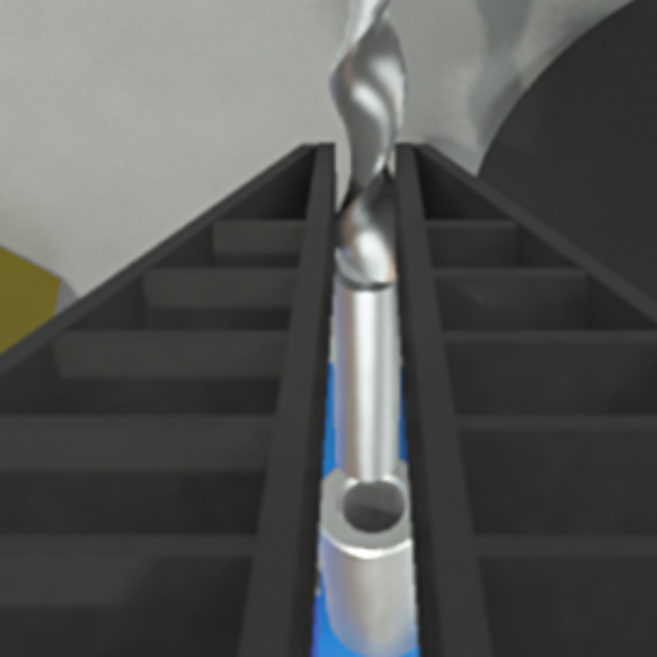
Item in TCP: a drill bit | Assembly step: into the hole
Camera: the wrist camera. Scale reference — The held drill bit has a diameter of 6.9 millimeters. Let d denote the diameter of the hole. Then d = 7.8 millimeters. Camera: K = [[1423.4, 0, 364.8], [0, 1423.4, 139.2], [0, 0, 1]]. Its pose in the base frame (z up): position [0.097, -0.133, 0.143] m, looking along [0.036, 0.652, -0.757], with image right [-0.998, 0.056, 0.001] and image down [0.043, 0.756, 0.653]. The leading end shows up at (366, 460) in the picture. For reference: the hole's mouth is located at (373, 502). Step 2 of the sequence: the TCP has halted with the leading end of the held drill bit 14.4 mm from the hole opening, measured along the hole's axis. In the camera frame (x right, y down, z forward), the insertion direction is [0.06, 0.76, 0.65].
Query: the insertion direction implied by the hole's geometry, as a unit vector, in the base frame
[0.00, 1.00, 0.00]

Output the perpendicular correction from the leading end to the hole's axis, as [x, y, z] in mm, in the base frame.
[0.0, 0.0, -4.6]

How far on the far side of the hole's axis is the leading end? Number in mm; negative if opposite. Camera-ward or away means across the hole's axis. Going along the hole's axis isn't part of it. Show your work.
Leading end at (366, 460), hole at (373, 502)
Gap along the axis ≈ 14.4 mm
Pushed straight in, it lands at (373, 534)
Its miss has a component of 32.5 px closer to the camera
Scale that way ≈ 7.16 px/mm
Offset = 32.5 / 7.16 = 4.5 mm
Answer: -4.5

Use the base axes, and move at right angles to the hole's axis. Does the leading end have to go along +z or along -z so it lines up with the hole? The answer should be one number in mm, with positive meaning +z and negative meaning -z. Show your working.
Move right ≈ 0.3 mm, along [-1.00, 0.00, -0.07]
Move farther from the camera ≈ 4.5 mm, along [0.07, 0.00, -1.00]
z: 0.3 × -0.07 + 4.5 × -1.0 = -4.5 mm
Answer: -4.5

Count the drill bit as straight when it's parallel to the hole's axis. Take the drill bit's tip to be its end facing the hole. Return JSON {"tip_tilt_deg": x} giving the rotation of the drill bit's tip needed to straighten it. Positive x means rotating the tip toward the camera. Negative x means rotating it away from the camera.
{"tip_tilt_deg": -2}
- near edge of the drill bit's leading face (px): (368, 480)
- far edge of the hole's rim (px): (370, 475)
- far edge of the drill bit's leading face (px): (365, 440)
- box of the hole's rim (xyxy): [341, 475, 405, 530]
